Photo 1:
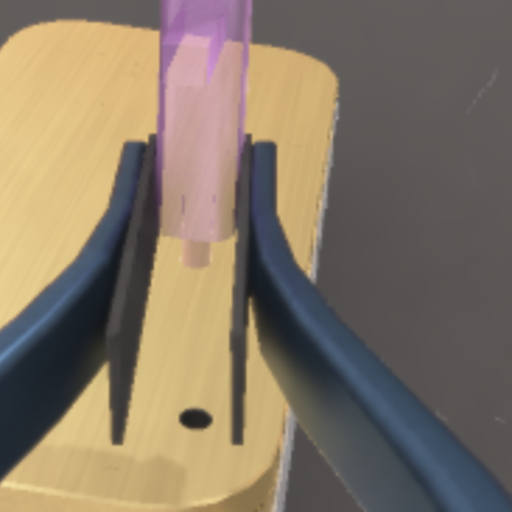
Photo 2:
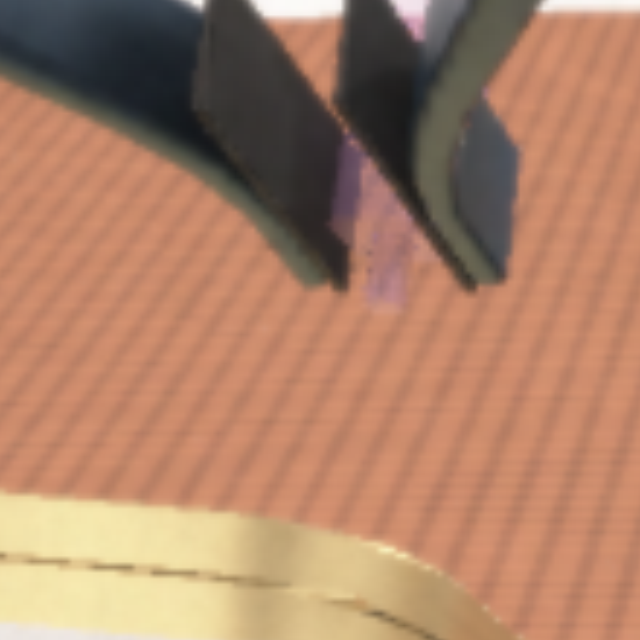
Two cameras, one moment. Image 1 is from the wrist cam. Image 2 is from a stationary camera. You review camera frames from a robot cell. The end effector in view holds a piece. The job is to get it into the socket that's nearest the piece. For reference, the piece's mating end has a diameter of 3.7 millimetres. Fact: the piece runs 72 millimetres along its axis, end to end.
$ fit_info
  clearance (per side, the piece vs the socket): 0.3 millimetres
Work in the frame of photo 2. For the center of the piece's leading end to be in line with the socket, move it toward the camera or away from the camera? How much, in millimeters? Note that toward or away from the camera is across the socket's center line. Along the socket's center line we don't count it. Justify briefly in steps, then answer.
Photo 2: tip at [382, 307], socket at [350, 581]
Photo 1: tip at [195, 261], socket at [195, 418]
Let g be the gap along the axis, d the offset away from photo 2's camera, and s the offset to the right in photo 2
s ≈ -2.4 mm
In photo 2 it looks 23.7 mm out along the axis: 0.97 g - 0.26 d = 23.7
In photo 1 it looks 18.5 mm out along the axis: 0.79 g + 0.57 d + 0.21 s = 18.5
Solving: g = 24.3 mm, d = -0.4 mm
Final answer: away, 0.4 mm
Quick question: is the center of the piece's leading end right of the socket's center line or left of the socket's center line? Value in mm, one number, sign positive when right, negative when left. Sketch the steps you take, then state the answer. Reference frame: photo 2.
Tip at [382, 307], socket at [350, 581]
Gap along the axis ≈ 24.4 mm
Pushed straight in, it lands at [323, 574]
Its miss has a component of 27.5 px left
Scale that way ≈ 11.61 px/mm
Offset = 27.5 / 11.61 = 2.4 mm
Final answer: -2.4
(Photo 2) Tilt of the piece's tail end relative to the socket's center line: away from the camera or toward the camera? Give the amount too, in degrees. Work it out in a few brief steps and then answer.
Tip at [382, 307]
10 mm back along its center line: [401, 198]
If it were straight, that would be at [407, 199]
The difference has a component of 0.5 px away from the camera
At about 3.88 px/mm, that's 0.5 / 3.88 = 0.1 mm
Its tail end leans asin(0.1 / 10) = 1° that way, so its tip points toward the camera
Final answer: away, 1°
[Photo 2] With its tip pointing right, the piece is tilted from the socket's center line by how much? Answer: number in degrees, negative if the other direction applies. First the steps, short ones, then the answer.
Tip at [382, 307]
10 mm back along its center line: [401, 198]
If it were straight, that would be at [407, 199]
The difference has a component of 5.6 px left
At about 11.49 px/mm, that's 5.6 / 11.49 = 0.5 mm
Its tail end leans asin(0.5 / 10) = 3° that way, so its tip points right
Final answer: 3
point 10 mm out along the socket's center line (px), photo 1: [202, 354]
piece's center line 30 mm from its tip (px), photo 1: [205, 41]
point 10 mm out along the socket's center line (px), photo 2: [374, 471]
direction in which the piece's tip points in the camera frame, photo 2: [-0.17, 0.97, -0.15]
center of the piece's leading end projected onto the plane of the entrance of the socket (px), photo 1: [179, 423]
